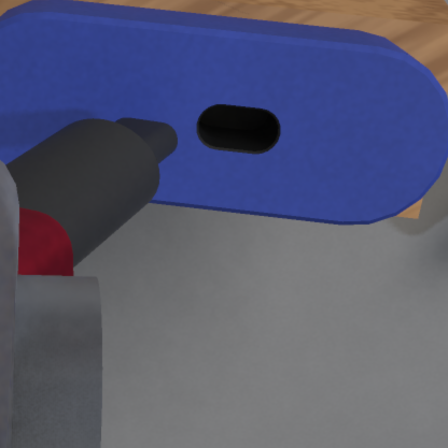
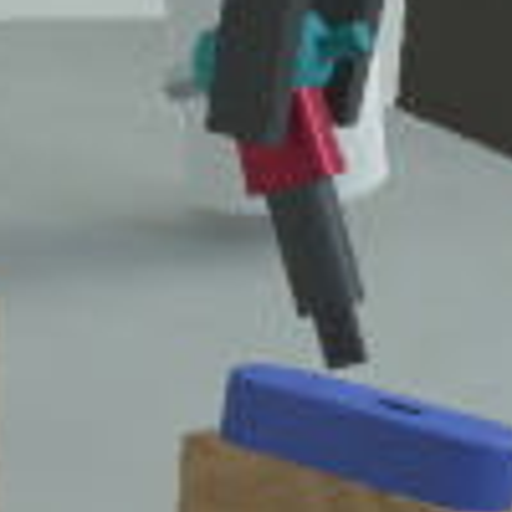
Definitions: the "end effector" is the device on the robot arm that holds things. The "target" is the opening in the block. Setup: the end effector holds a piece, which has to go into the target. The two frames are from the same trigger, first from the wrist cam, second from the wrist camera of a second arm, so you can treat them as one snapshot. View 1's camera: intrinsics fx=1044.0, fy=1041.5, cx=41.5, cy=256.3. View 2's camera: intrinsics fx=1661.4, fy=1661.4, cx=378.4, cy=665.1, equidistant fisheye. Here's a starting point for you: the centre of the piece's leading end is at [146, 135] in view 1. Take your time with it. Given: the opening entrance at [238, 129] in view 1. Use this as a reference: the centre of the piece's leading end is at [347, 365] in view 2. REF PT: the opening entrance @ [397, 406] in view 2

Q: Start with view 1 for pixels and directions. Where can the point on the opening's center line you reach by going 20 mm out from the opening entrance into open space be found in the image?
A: [256, 186]

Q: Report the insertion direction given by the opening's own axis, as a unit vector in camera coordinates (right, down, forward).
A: [0.10, -0.36, 0.93]

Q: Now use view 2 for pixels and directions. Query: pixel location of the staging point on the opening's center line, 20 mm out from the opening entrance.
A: [419, 281]

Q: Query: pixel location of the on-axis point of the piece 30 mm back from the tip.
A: [297, 182]

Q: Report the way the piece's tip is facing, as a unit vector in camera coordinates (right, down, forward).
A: [0.26, 0.93, 0.27]

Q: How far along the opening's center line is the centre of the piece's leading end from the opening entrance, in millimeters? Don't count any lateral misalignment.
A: 4.4 mm

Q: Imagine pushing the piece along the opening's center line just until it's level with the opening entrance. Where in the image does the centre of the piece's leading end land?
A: [343, 392]

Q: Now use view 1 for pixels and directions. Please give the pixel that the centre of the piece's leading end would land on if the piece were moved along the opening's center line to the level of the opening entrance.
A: [146, 124]

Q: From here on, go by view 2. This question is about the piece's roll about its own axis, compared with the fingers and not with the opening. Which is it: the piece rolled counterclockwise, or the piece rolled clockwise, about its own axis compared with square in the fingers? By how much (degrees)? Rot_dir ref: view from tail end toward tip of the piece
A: counterclockwise, 6 degrees

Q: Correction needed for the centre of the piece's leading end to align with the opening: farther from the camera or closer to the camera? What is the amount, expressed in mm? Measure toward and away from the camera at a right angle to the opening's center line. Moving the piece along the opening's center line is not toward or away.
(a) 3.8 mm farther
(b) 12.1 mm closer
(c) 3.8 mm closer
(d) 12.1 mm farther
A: c

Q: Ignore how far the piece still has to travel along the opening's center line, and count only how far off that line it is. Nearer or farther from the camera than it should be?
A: farther

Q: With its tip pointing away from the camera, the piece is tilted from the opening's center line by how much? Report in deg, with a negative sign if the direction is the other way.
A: -4

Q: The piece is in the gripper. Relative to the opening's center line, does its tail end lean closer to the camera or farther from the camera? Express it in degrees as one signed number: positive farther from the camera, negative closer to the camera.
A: 4

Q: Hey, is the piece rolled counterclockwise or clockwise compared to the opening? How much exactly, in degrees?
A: counterclockwise, 6 degrees

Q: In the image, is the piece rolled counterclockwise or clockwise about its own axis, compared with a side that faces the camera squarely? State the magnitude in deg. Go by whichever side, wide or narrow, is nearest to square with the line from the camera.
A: Hard to tell from this view: somewhere between 39 degrees clockwise and 13 degrees counterclockwise. A closer look or another angle would help.
